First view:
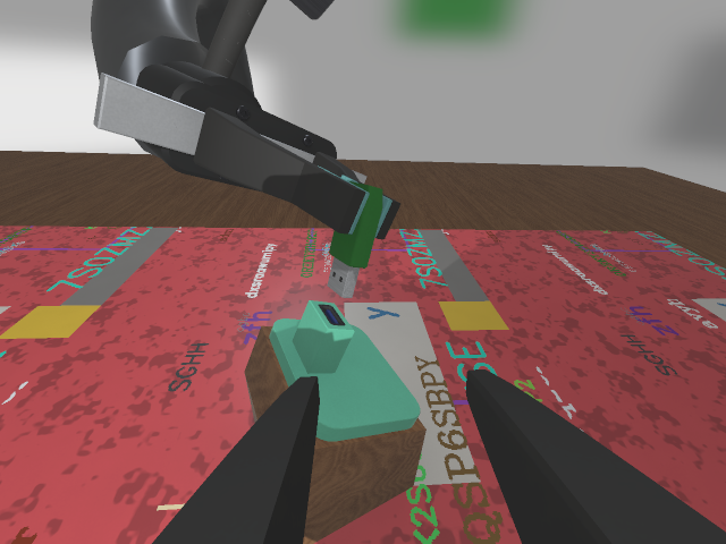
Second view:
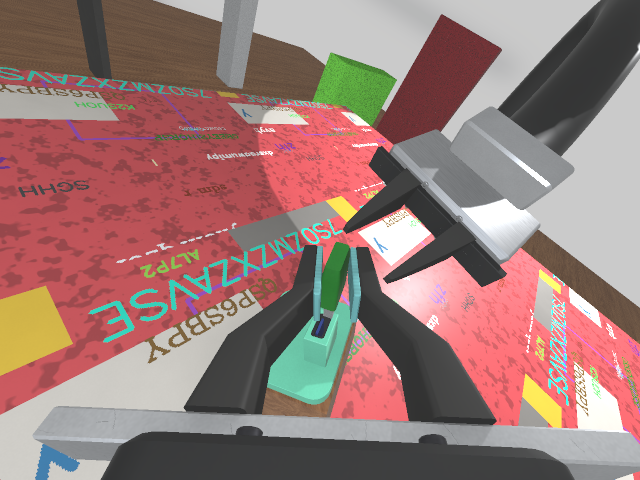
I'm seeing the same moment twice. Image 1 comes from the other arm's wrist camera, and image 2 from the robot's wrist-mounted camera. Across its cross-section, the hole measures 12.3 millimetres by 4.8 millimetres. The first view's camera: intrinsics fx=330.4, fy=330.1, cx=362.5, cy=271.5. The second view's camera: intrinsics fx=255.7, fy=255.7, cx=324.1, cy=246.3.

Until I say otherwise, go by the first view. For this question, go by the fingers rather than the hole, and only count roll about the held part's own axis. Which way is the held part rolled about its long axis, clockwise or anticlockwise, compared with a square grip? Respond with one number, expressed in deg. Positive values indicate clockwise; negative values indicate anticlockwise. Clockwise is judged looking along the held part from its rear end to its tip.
17
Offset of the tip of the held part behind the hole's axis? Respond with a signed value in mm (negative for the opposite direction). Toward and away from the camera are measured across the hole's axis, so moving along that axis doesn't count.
-5.0
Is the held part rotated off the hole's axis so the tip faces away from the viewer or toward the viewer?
toward
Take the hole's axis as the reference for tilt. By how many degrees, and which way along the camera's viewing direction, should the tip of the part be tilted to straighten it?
5° away from the camera
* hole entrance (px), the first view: (331, 314)
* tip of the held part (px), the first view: (339, 291)
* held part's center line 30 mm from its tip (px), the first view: (359, 211)
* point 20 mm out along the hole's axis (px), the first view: (351, 270)
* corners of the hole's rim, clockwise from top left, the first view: (320, 305), (330, 306), (343, 324), (332, 323)
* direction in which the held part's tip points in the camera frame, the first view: [-0.25, 0.94, 0.22]
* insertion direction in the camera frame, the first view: [-0.40, 0.87, 0.30]
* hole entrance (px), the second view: (321, 325)
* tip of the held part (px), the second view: (331, 306)
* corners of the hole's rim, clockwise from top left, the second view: (321, 314), (329, 317), (321, 337), (312, 334)
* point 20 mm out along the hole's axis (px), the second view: (322, 299)
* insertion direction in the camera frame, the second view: [-0.02, 0.79, 0.61]
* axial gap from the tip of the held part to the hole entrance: 12.2 mm
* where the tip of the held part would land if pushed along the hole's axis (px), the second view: (330, 322)
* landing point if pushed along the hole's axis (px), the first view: (327, 319)
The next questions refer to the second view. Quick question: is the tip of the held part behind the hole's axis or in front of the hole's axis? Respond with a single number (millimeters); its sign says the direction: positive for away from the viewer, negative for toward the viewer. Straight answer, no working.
2.4
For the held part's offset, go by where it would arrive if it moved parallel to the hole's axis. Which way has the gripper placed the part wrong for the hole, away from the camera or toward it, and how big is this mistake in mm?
Away from the camera, 2.4 mm.
